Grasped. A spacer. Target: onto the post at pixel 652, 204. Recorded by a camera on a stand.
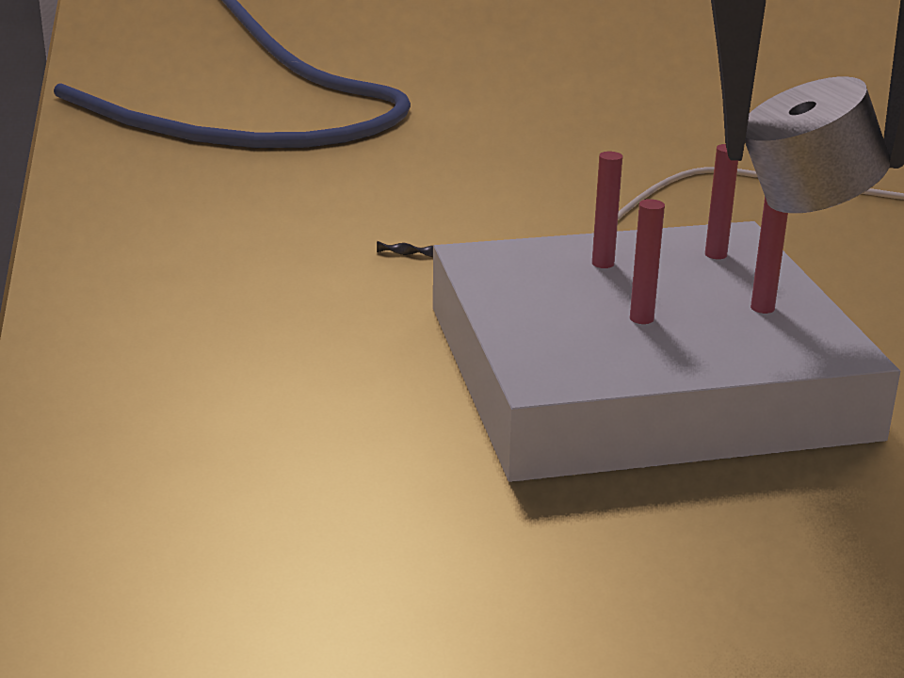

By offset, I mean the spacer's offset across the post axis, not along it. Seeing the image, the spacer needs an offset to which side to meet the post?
The left

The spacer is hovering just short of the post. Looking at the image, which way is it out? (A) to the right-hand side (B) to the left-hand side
A

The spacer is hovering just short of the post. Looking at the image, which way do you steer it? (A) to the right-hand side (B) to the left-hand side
B

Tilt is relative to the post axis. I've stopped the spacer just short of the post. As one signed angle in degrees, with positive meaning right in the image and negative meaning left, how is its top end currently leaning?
-25°

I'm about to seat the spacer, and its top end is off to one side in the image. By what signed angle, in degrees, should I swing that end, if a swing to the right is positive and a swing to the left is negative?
25°

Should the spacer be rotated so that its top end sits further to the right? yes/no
yes
